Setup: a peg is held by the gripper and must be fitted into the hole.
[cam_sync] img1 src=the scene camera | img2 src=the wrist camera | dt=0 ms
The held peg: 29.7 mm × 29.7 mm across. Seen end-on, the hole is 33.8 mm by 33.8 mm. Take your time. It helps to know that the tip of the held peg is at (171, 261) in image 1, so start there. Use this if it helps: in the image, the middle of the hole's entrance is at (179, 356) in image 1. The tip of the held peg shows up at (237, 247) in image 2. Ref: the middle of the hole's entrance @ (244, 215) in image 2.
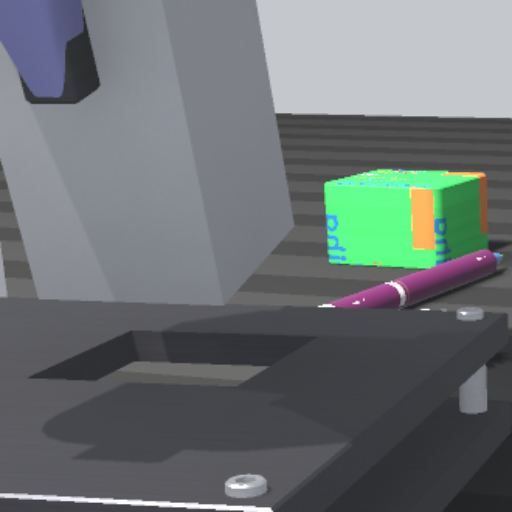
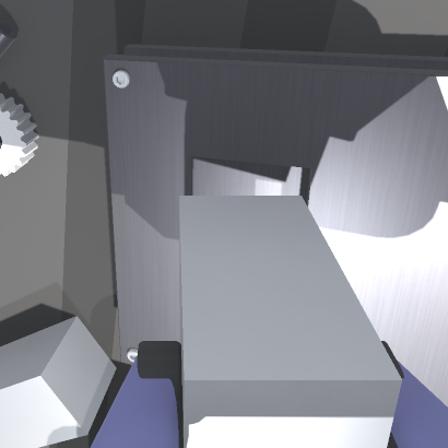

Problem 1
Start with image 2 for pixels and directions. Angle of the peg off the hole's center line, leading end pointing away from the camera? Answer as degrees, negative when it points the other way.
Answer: 2

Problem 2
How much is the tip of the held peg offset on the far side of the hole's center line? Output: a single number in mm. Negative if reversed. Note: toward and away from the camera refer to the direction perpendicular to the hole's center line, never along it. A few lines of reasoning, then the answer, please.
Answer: Image 2: leading end at (237, 247), hole at (244, 215)
Image 1: leading end at (171, 261), hole at (179, 356)
Let g be the gap along the axis, d the offset away from image 2's camera, and s the offset to the right in image 2
s ≈ -0.3 mm
In image 2 it looks 8.1 mm out along the axis: 0.53 g + 0.85 d = 8.1
In image 1 it looks 14.9 mm out along the axis: 0.98 g + 0.12 d - 0.19 s = 14.9
Solving: g = 15.1 mm, d = 0.1 mm
Answer: 0.1
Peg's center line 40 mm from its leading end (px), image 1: (115, 4)
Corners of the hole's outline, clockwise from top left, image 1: (26, 378), (131, 330), (318, 336), (236, 386)
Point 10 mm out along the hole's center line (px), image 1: (174, 294)
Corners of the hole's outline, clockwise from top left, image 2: (187, 156), (312, 168), (300, 274), (186, 256)
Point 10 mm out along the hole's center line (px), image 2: (241, 235)
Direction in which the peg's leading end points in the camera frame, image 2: [0.00, -0.33, 0.94]
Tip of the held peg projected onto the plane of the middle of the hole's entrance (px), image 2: (243, 215)
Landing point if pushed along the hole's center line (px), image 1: (180, 355)
